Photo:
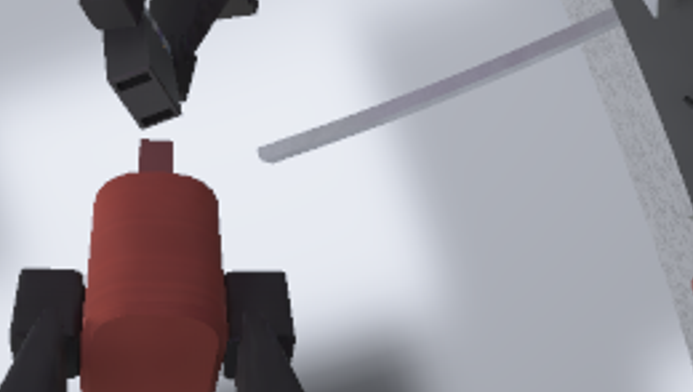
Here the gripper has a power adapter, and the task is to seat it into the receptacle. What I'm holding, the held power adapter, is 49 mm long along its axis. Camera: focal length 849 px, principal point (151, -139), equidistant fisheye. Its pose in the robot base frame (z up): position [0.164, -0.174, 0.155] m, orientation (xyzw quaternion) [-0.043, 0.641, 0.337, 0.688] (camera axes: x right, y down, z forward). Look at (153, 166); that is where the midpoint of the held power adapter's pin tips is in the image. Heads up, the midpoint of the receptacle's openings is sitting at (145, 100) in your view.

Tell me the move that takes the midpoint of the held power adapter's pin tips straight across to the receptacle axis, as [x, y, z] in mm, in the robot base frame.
[-0.1, 4.6, 1.2]
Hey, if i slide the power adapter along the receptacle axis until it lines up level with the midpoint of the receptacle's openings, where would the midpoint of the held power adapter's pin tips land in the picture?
(142, 85)
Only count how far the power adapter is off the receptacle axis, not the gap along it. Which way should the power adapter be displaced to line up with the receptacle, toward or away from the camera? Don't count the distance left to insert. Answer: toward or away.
away
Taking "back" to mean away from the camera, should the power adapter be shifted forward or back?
back
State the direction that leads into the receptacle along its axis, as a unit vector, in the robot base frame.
[1.00, 0.00, 0.06]
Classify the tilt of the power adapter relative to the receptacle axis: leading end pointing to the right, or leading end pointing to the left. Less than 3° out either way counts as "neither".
Right
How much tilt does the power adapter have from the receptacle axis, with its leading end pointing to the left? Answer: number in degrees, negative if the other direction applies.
-6
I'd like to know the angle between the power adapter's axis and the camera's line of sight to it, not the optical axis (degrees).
41°
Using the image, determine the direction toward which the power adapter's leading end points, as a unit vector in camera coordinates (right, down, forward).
[0.01, -0.36, 0.93]
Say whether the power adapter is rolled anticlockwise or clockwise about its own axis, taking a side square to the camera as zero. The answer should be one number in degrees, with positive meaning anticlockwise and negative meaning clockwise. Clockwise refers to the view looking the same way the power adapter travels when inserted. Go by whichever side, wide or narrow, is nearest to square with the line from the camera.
-4
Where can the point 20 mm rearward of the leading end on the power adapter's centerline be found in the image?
(152, 239)
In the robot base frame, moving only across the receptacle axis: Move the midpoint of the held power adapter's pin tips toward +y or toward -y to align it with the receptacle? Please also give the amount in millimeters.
+y, 4.6 mm
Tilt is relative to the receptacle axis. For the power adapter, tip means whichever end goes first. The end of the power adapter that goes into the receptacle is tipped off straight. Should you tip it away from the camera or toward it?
toward
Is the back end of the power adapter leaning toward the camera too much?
Yes
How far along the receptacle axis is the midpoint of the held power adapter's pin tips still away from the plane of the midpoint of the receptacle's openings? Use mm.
22.7 mm
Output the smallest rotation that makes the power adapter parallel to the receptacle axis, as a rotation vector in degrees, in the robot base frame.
[1, -2, -11]
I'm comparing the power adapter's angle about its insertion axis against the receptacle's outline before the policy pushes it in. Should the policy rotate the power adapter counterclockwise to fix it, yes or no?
Yes.
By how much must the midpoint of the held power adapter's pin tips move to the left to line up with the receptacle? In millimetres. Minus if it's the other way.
-0.3
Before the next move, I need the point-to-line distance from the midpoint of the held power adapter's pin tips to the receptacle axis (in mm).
4.7 mm
